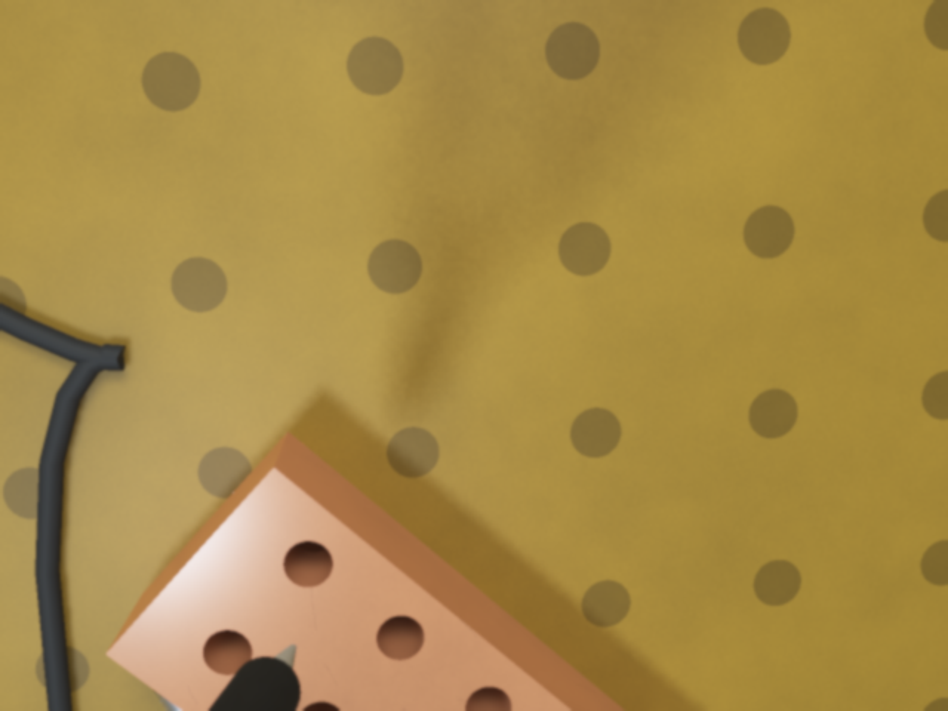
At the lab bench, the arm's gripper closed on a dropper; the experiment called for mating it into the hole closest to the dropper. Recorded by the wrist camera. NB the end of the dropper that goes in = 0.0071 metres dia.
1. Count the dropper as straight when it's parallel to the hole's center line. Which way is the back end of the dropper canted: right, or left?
It's canted left.

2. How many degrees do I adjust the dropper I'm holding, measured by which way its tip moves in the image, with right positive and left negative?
-8°

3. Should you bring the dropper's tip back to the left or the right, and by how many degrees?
The left, 8°

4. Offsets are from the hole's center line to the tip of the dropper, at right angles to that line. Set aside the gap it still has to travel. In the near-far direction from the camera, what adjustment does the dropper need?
Move it nearer the camera.

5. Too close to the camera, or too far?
Too far.

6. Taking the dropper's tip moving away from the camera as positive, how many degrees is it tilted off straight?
9°

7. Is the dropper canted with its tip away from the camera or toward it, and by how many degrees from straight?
Tip away from the camera, 9°

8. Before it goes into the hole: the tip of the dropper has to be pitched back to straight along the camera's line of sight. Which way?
Toward the lens
